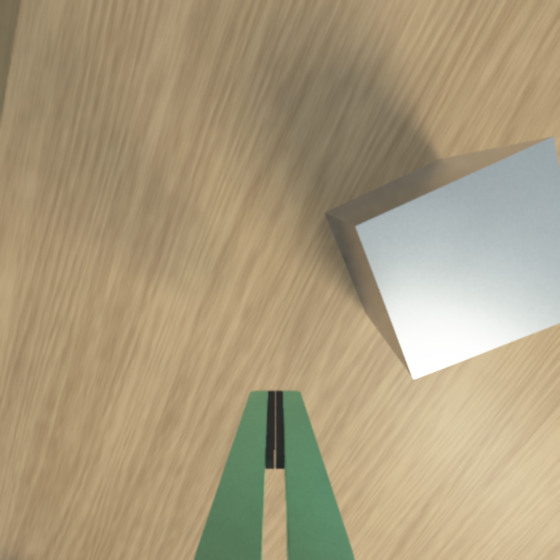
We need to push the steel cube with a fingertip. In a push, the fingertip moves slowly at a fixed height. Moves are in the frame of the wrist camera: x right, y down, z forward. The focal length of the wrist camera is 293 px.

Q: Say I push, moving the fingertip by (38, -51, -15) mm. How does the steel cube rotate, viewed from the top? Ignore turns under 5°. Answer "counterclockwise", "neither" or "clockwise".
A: clockwise

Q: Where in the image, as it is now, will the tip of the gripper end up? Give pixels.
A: (402, 241)

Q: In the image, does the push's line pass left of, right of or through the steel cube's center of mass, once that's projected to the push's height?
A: Left of it

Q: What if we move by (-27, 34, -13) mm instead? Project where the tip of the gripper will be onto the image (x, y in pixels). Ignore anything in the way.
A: (185, 526)

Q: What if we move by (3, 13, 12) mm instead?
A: (283, 415)
